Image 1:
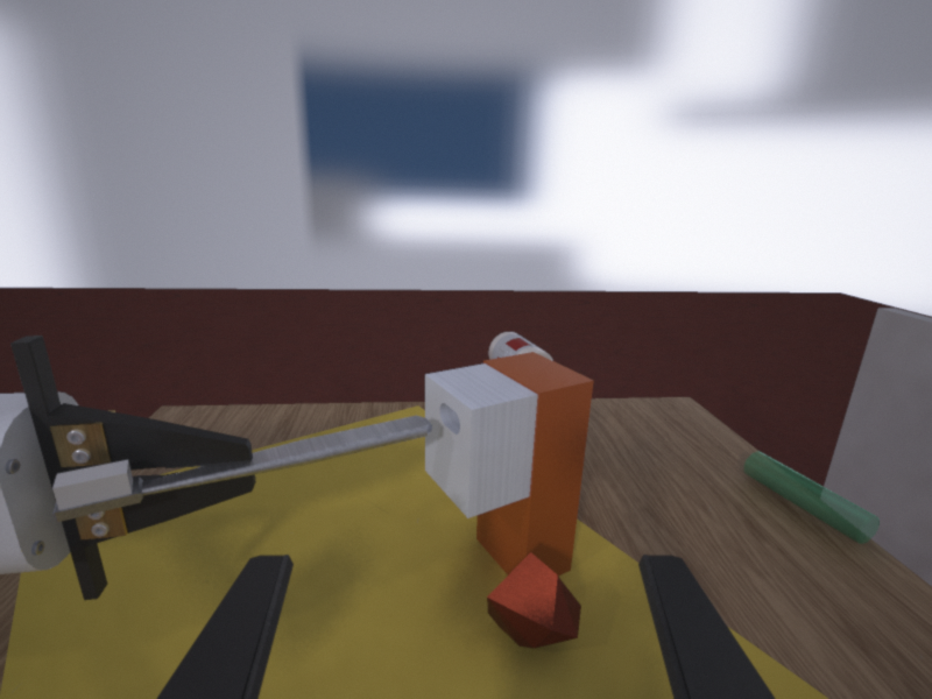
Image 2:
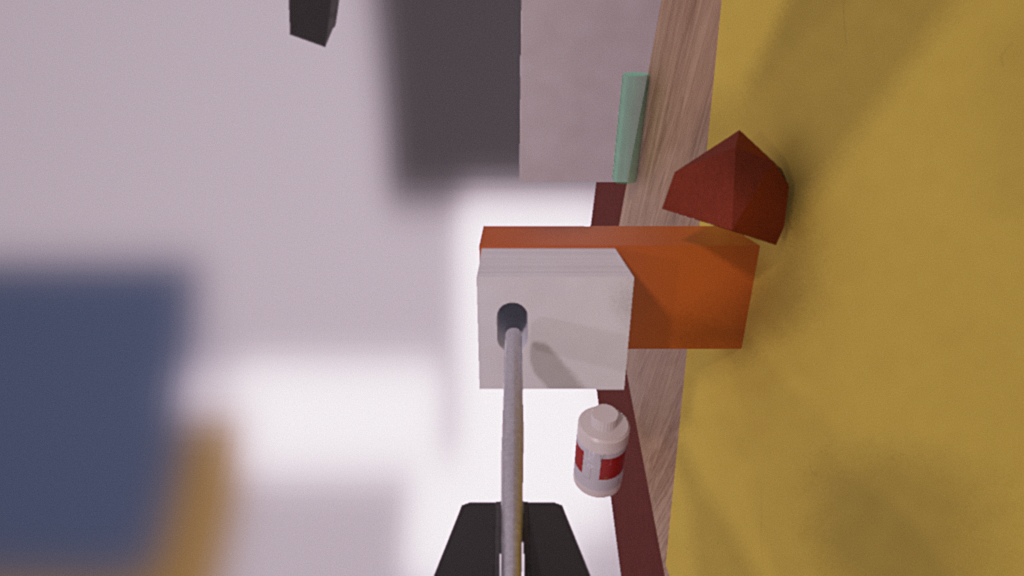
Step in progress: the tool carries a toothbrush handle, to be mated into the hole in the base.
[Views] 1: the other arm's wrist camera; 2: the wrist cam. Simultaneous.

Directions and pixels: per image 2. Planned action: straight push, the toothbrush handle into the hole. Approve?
No. Roll the toothbrush handle 3° counterclockwise, as seen from its rear end. Then push it straight in.

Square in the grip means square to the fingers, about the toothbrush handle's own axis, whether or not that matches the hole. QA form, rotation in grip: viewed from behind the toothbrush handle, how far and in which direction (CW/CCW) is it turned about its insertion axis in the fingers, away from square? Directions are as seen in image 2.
3° CW

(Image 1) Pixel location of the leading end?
(428, 423)

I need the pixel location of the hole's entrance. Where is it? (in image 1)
(449, 418)

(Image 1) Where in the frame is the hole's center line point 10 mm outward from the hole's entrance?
(431, 422)

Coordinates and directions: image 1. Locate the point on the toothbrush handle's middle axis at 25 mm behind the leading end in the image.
(380, 434)

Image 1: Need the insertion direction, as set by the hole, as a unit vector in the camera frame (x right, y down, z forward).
[0.86, -0.14, 0.49]

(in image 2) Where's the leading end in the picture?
(512, 341)

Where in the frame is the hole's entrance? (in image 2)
(512, 327)

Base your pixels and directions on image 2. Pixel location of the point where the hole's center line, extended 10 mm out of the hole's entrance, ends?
(512, 339)

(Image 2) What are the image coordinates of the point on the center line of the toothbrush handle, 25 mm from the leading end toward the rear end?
(512, 377)

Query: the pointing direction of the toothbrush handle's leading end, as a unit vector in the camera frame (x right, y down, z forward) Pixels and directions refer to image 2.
[0.00, -0.37, 0.93]

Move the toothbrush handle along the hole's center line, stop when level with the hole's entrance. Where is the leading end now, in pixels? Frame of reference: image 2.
(512, 327)

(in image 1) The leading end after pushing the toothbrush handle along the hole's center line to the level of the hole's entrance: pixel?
(449, 418)
